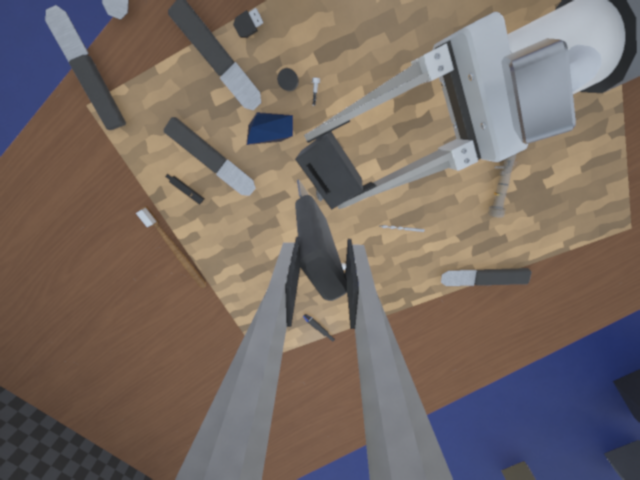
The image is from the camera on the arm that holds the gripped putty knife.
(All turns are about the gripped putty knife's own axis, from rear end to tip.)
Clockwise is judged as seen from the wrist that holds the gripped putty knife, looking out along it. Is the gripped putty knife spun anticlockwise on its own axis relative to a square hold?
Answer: Yes
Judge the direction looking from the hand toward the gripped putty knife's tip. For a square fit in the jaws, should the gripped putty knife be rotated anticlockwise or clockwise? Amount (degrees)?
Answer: 31.8° clockwise
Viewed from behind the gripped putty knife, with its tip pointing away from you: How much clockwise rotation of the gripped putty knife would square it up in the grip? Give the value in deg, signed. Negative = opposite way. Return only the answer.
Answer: 31.8
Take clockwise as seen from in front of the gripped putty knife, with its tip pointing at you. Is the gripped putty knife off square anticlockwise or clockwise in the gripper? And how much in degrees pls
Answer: 31.8° clockwise
